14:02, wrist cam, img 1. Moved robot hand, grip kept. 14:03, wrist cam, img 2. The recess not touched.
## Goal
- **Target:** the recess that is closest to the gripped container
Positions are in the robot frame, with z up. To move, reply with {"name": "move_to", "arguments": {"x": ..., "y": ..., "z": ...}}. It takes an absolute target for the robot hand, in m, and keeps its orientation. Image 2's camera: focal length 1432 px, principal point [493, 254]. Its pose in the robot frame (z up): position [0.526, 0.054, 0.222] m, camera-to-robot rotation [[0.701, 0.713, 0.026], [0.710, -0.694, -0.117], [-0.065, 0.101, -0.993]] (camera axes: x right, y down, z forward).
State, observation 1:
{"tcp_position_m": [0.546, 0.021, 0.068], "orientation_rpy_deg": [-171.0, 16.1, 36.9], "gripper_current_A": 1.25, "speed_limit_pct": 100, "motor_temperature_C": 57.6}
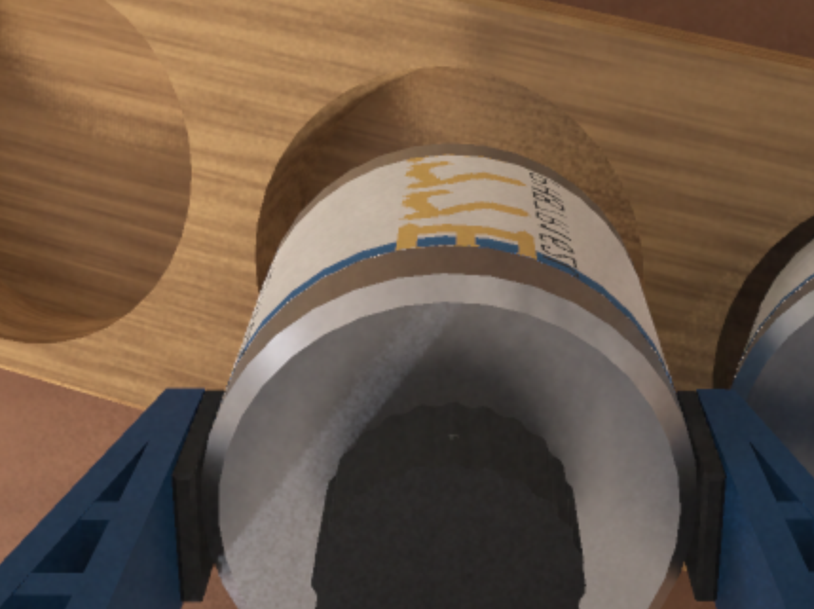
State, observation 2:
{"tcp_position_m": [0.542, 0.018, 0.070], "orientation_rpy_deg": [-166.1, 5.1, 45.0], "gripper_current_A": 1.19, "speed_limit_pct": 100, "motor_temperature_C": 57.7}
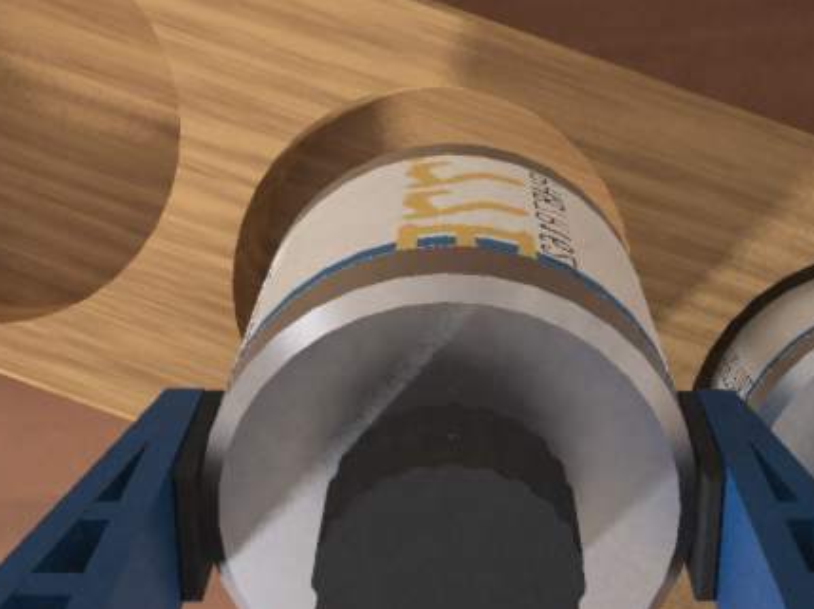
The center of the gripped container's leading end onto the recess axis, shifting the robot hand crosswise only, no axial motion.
{"name": "move_to", "arguments": {"x": 0.537, "y": 0.017, "z": 0.070}}
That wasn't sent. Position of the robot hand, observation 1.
[0.546, 0.021, 0.068]
